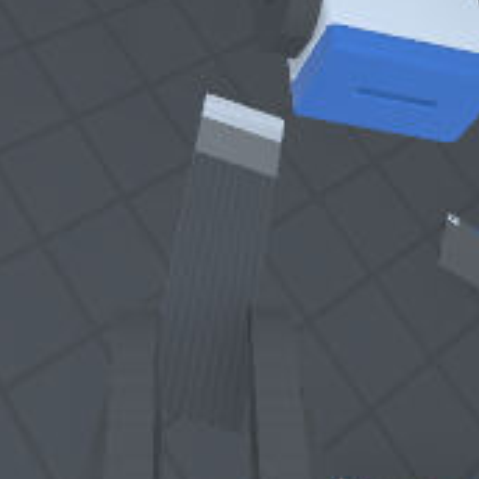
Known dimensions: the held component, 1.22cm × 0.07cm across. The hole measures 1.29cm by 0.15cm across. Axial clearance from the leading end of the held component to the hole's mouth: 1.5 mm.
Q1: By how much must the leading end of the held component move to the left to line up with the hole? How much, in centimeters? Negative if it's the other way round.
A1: -2.21
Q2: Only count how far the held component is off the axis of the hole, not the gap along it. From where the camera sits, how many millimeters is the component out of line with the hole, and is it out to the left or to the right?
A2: 22.1 mm, to the left
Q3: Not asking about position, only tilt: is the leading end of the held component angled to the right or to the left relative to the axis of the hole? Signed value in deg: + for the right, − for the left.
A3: +11
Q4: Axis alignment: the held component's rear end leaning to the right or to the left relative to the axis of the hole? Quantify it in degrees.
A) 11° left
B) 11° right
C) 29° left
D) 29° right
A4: A
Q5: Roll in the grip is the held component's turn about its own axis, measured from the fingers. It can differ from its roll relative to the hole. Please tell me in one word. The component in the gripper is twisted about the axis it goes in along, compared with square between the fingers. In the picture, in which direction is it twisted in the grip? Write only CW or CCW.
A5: CW
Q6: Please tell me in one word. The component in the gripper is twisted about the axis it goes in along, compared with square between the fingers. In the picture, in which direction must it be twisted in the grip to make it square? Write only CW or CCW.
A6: CCW
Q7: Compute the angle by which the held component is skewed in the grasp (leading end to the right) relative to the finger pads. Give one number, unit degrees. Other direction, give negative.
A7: +11
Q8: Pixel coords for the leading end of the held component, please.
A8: (245, 107)
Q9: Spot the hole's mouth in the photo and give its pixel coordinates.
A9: (397, 99)
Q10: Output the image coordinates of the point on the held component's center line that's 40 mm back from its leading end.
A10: (199, 376)
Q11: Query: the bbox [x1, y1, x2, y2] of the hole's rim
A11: [354, 88, 438, 109]
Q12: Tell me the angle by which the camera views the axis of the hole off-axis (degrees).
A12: 54°
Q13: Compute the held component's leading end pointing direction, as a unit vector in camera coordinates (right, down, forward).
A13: [0.19, -0.75, 0.63]
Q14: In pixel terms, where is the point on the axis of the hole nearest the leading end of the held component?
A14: (398, 107)
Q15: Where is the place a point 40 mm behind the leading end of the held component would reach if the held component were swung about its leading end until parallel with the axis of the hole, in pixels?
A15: (261, 379)
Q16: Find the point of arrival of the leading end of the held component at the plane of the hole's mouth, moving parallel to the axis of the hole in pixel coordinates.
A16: (244, 100)
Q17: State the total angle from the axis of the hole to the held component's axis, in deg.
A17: 11°
